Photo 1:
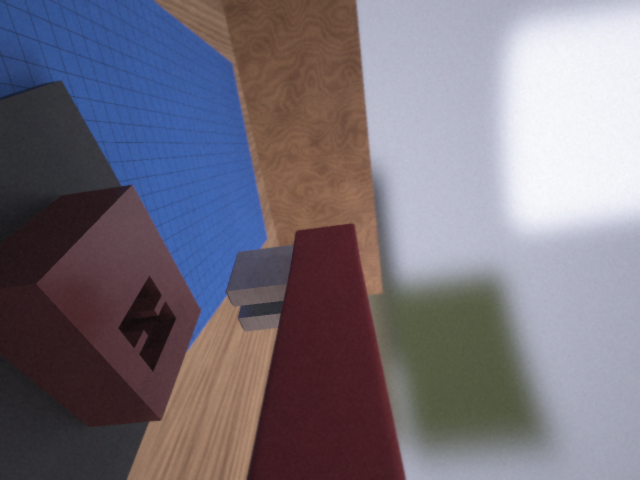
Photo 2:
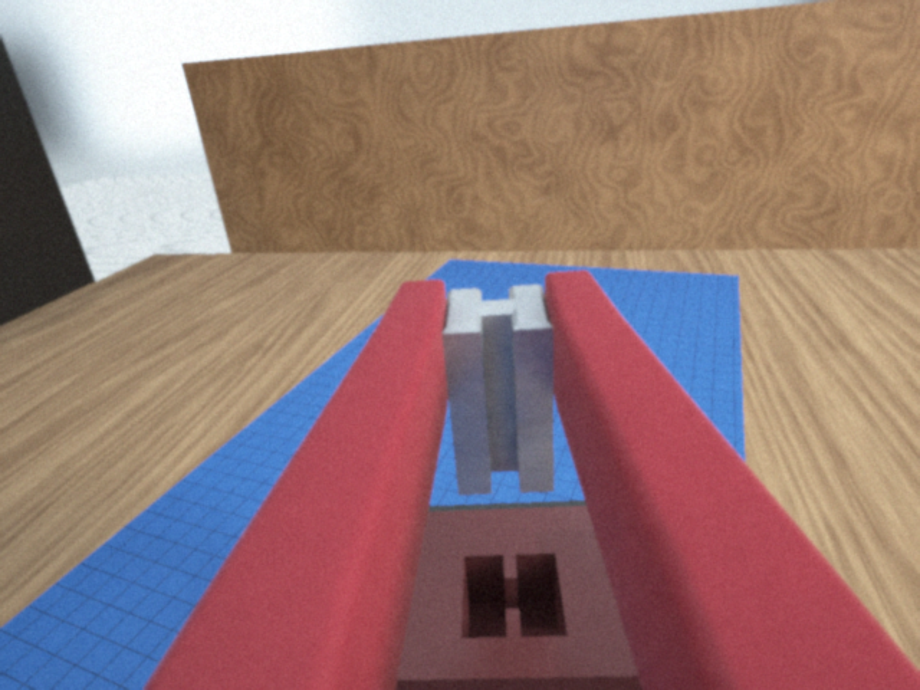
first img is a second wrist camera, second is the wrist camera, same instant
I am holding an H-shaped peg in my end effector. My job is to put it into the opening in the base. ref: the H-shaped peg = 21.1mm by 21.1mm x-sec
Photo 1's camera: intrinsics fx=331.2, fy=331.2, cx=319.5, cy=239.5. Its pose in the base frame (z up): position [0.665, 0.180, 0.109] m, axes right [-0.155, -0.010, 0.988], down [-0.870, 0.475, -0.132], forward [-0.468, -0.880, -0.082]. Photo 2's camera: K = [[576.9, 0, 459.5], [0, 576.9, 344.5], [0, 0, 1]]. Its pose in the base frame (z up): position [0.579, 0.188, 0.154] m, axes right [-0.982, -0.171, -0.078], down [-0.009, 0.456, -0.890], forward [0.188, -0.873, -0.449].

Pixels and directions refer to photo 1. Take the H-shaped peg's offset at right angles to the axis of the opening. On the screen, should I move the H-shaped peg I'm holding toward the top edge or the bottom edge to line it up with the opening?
bottom

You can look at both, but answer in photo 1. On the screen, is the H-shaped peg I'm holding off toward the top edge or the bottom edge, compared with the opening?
top

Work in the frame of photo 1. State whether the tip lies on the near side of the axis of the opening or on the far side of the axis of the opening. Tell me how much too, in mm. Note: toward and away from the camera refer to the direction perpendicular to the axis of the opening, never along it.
Far side, 7.4 mm

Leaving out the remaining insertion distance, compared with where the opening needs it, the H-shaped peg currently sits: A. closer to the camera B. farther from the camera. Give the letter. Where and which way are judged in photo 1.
B

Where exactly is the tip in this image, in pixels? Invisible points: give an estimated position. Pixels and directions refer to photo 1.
[239, 291]

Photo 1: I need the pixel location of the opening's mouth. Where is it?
[151, 322]

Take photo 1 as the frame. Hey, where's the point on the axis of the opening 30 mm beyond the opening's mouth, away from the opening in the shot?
[232, 313]

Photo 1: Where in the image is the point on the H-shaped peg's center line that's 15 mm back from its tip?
[278, 286]

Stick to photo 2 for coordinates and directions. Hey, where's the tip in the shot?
[504, 466]

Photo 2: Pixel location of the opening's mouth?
[511, 592]

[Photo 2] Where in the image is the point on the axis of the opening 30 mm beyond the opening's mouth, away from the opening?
[506, 498]

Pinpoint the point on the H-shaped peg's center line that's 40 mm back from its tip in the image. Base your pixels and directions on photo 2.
[496, 312]

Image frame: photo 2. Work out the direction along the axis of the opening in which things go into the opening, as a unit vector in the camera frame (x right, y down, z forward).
[0.08, 0.89, 0.45]

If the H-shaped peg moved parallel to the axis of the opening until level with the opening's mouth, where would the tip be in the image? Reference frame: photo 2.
[509, 559]

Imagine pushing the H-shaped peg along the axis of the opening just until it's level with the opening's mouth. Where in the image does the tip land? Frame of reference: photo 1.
[162, 300]
